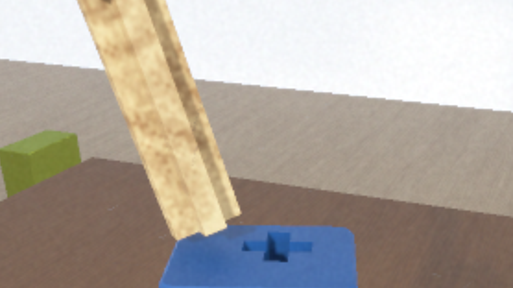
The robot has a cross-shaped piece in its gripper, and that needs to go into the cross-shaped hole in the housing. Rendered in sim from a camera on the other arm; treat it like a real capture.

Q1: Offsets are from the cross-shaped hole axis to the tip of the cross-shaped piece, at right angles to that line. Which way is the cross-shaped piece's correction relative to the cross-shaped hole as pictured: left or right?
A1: Right
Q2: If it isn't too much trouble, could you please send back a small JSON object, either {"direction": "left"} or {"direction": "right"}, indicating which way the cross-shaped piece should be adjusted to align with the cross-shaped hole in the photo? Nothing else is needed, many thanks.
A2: {"direction": "right"}
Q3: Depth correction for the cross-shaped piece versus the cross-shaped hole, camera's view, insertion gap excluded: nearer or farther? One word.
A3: nearer
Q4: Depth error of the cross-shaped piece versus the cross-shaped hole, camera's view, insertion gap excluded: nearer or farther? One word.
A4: farther
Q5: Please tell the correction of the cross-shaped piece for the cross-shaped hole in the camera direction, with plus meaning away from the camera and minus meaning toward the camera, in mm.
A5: -2 mm
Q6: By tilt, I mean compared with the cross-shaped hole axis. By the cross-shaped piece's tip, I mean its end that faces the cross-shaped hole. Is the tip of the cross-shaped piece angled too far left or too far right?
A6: Too far right
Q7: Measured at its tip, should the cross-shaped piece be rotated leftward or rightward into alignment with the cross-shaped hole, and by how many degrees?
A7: Leftward, 16°
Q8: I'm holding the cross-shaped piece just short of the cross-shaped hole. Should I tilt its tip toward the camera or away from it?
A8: Away from the camera.
